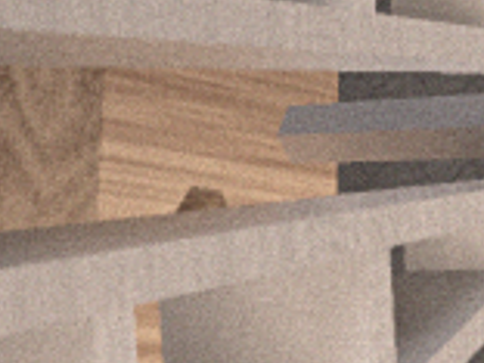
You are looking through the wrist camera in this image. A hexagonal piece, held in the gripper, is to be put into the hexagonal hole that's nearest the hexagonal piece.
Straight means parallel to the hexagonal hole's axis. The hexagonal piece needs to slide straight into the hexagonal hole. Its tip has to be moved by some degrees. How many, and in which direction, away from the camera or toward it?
2 degrees, away from the camera.
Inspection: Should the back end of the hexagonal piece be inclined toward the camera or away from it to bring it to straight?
The back end should be inclined 2° toward the camera.
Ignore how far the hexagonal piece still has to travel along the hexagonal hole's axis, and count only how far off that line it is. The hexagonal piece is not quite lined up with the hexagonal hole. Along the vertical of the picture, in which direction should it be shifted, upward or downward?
Downward
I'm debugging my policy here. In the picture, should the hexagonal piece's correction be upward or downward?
Downward
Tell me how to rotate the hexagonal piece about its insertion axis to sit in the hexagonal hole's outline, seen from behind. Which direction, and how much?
Clockwise, 13 degrees
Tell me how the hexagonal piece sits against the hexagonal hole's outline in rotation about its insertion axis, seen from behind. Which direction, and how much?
Counterclockwise, 13 degrees
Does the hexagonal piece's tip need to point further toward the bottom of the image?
Yes
